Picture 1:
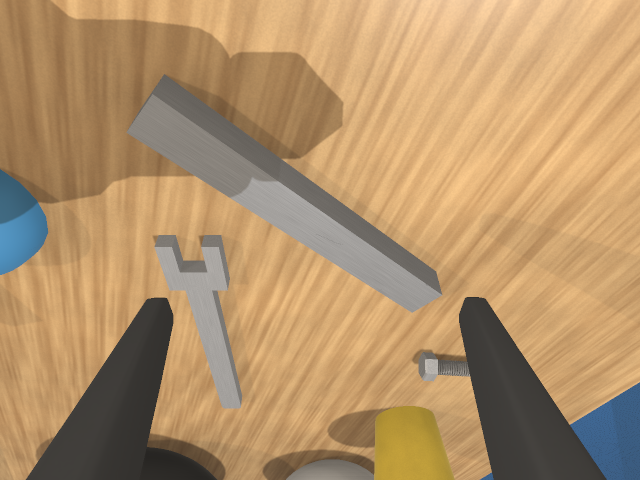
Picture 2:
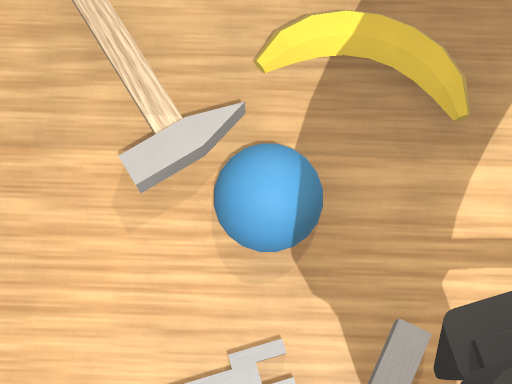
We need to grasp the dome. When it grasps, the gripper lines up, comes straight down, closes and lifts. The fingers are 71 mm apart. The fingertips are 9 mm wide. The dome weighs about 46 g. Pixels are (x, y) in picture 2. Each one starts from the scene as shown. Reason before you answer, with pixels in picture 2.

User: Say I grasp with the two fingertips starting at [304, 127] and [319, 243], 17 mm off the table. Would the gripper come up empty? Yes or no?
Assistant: Way in: clear.
The fingers overlap it by 9 mm from their tips.
They meet a corner or a slope.
That's too steep for friction to hold.
Answer: Yes

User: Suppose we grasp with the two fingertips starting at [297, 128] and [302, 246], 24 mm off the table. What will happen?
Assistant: Way in: clear.
The fingers overlap it by 7 mm from their tips.
They meet a corner or a slope.
That's too steep for friction to hold.
Answer: It slips out of the fingers as they lift.
